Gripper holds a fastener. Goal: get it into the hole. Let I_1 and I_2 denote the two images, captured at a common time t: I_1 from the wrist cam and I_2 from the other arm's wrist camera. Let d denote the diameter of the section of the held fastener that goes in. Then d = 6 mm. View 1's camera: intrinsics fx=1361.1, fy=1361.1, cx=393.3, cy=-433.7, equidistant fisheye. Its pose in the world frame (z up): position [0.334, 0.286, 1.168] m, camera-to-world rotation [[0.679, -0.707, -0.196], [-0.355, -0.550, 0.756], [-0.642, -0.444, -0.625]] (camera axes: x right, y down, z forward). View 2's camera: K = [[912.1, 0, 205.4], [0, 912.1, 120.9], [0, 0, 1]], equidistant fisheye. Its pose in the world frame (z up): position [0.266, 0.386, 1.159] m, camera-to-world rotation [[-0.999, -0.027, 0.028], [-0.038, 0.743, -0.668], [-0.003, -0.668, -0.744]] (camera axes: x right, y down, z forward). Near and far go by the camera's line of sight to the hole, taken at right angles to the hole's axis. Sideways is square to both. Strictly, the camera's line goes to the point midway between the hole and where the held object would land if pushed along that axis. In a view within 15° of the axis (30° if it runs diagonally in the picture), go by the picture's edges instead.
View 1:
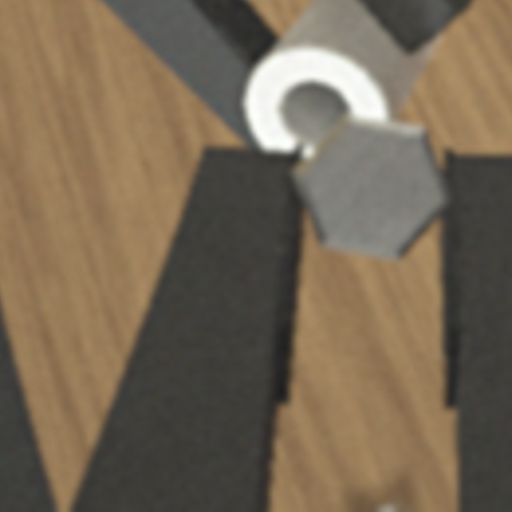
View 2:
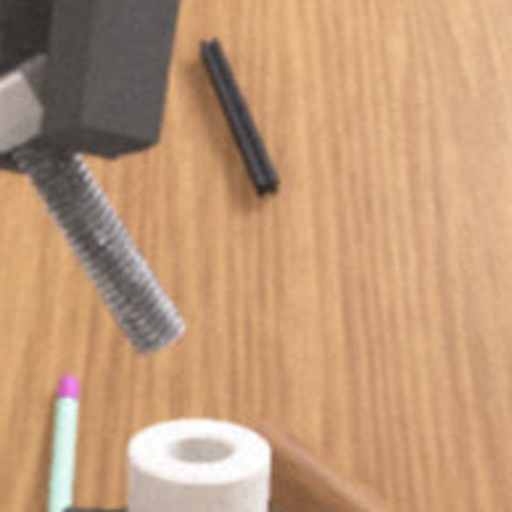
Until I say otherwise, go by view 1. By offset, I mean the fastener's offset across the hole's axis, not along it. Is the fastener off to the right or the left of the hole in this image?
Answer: The right
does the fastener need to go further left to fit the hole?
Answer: yes
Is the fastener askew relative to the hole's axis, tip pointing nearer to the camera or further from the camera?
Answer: Further
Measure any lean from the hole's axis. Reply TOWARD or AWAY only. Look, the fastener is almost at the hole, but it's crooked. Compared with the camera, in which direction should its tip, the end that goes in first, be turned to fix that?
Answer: TOWARD
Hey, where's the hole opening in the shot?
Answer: (315, 114)
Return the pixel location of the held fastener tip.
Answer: (360, 174)
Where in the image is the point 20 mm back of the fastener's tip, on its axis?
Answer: (368, 182)
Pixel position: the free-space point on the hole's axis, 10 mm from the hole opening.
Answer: (284, 160)
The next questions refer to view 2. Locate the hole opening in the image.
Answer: (198, 447)
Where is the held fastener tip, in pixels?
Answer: (160, 338)
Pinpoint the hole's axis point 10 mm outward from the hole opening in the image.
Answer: (201, 354)
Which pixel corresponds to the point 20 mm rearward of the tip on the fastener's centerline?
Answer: (58, 174)
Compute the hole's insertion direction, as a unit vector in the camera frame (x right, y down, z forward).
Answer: [-0.02, 1.00, 0.09]
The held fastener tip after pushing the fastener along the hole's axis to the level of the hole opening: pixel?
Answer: (159, 423)
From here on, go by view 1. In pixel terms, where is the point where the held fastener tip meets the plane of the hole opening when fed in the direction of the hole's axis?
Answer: (386, 128)
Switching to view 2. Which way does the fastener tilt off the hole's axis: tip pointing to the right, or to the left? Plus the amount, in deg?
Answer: 30 degrees right
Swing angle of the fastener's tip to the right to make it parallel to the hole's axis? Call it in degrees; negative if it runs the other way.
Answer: -30
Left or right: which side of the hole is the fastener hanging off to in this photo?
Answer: left
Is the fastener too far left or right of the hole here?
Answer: left
